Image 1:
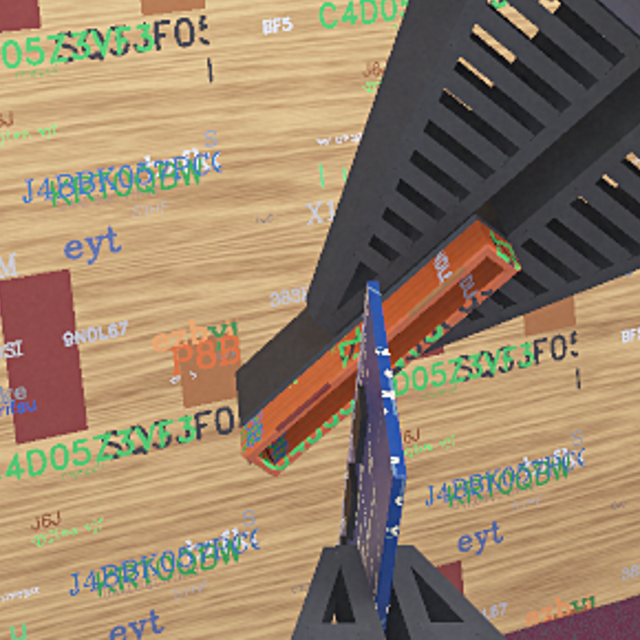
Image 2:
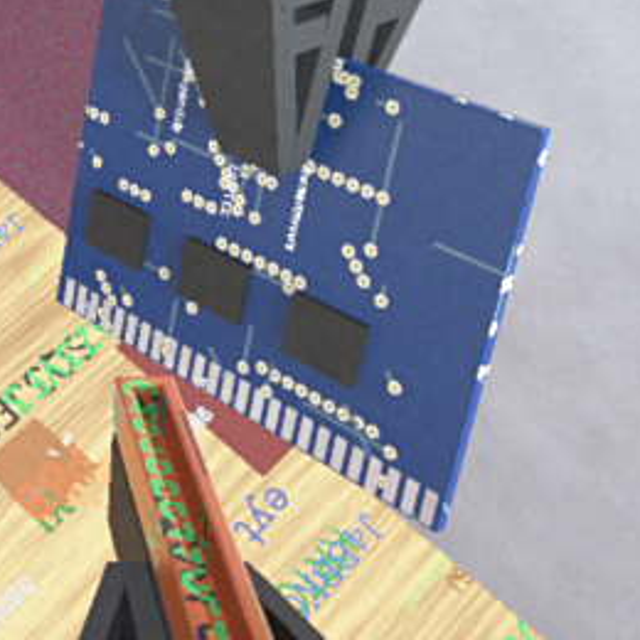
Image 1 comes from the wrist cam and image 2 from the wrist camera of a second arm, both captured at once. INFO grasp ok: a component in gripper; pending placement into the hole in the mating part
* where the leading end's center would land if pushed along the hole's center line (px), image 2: [217, 496]
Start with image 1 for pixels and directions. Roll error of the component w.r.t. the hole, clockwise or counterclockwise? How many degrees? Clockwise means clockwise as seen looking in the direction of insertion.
counterclockwise, 38°
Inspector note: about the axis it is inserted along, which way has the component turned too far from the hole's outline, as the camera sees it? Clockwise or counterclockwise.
counterclockwise
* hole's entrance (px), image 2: [191, 513]
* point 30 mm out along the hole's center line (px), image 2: [211, 267]
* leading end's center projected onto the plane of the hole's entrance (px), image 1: [346, 369]
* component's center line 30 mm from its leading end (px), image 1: [371, 569]
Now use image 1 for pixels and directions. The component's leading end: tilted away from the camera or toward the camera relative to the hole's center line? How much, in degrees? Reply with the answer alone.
away, 5°
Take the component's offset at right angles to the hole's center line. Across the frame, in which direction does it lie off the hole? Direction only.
left
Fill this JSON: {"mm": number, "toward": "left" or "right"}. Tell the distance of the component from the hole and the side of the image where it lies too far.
{"mm": 4.6, "toward": "left"}
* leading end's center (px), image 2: [225, 401]
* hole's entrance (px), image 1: [375, 369]
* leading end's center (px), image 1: [356, 421]
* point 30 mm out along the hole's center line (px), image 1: [408, 509]
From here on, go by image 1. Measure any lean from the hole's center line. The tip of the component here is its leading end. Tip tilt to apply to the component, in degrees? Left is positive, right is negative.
+4°
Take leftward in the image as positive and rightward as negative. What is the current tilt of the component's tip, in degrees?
-4°
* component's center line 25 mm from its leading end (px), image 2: [268, 192]
